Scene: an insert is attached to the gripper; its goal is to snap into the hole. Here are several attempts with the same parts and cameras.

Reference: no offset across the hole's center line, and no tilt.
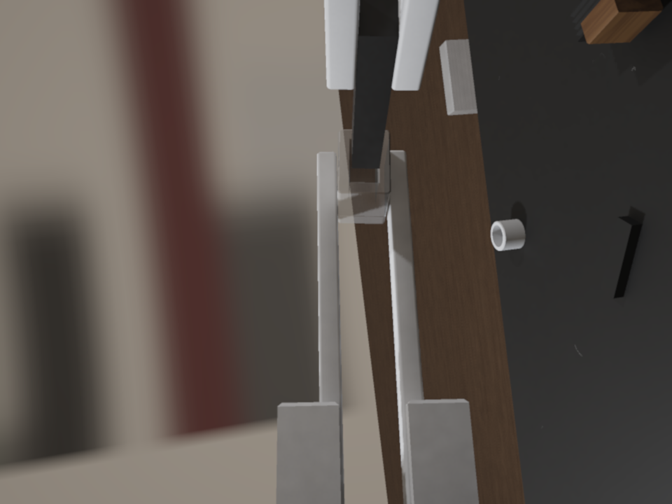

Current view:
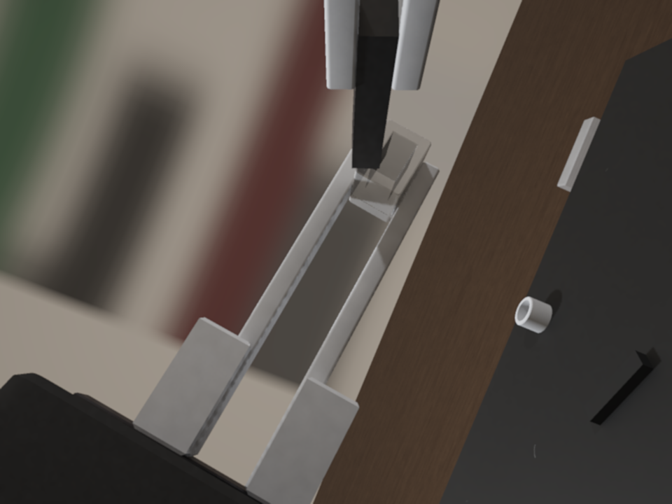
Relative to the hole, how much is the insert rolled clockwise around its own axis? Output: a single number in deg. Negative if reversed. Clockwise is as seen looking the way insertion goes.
-30
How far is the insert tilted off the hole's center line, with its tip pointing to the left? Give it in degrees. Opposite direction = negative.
-4
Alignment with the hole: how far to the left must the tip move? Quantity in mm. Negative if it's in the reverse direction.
-8.9
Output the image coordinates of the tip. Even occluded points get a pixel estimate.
(365, 147)
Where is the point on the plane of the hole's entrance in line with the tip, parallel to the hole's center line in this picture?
(361, 162)

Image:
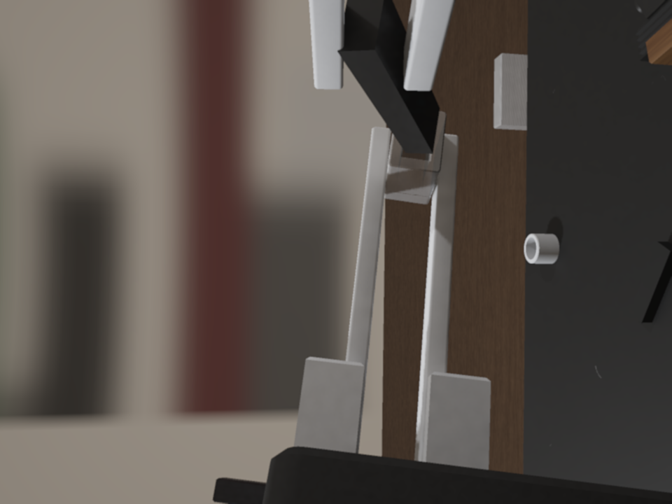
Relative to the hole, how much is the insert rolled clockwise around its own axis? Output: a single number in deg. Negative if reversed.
+3
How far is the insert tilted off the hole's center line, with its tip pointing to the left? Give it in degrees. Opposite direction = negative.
-19
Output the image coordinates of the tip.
(422, 130)
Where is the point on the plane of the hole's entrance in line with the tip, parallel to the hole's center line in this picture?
(416, 152)

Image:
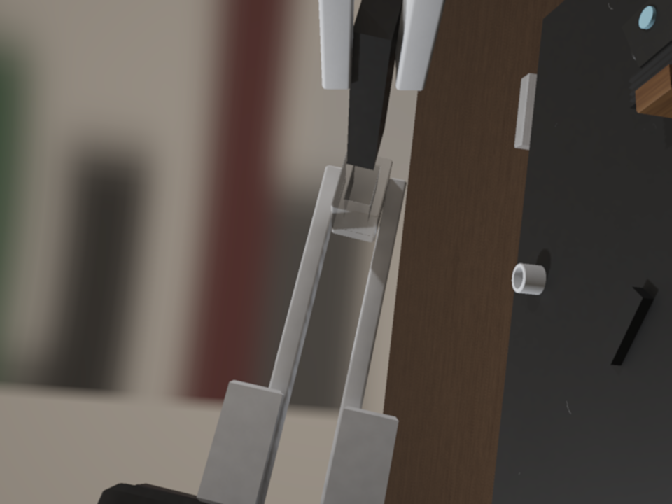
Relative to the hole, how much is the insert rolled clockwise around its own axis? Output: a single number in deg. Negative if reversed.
0
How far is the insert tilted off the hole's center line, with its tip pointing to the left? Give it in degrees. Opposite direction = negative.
0
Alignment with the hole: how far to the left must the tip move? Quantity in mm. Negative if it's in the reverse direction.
0.0
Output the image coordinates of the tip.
(365, 146)
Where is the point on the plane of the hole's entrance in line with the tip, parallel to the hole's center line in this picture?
(362, 182)

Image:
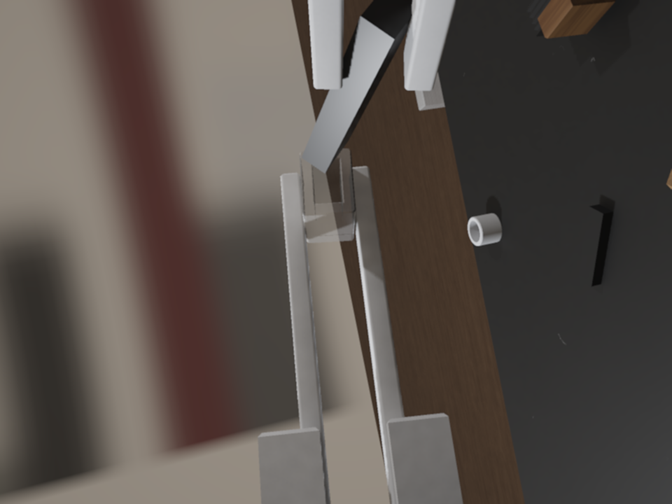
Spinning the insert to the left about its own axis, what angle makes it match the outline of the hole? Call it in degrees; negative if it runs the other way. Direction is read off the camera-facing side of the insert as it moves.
-35
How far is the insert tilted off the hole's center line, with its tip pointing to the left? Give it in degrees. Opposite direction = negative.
+16
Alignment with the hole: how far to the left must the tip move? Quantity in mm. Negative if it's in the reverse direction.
-0.2
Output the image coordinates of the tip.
(325, 149)
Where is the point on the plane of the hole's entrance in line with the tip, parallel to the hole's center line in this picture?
(326, 167)

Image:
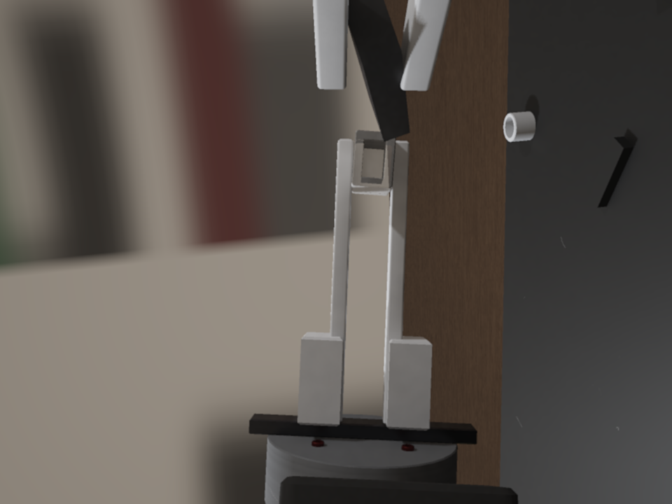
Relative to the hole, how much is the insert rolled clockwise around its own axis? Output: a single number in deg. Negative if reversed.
-23
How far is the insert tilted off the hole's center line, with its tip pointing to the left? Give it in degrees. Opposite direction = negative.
-8
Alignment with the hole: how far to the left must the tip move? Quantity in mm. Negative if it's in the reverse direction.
+2.4
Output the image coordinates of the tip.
(389, 115)
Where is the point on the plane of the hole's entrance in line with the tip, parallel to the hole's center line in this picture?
(380, 153)

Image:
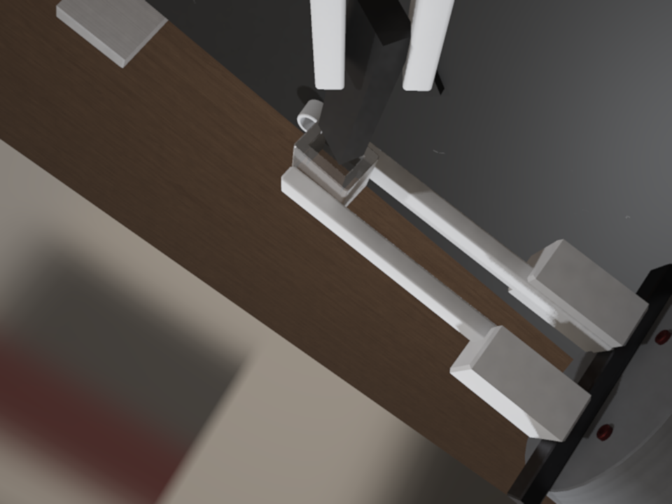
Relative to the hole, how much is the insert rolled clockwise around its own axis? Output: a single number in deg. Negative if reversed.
+23
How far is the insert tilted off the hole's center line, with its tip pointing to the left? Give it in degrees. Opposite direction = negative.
+2
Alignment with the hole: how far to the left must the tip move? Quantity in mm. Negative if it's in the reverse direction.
+0.2
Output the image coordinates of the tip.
(340, 140)
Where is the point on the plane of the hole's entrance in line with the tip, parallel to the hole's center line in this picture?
(337, 150)

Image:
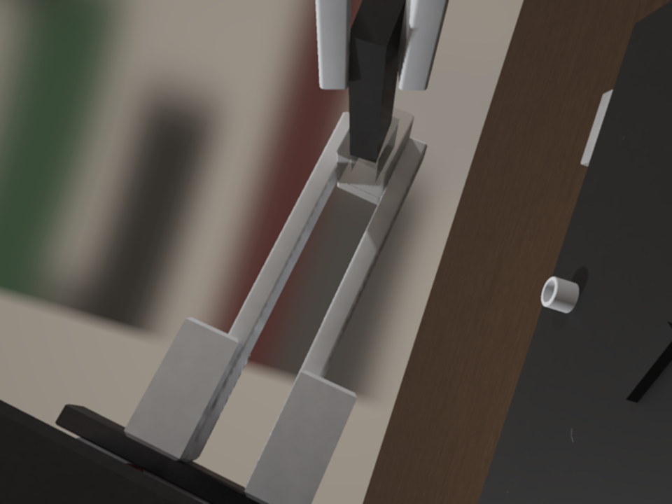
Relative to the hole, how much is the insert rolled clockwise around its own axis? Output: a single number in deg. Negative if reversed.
-7
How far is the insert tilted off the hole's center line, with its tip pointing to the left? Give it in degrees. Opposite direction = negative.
-1
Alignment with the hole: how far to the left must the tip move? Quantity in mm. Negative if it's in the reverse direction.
-1.3
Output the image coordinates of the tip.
(370, 138)
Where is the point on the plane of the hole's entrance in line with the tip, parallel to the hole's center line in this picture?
(370, 141)
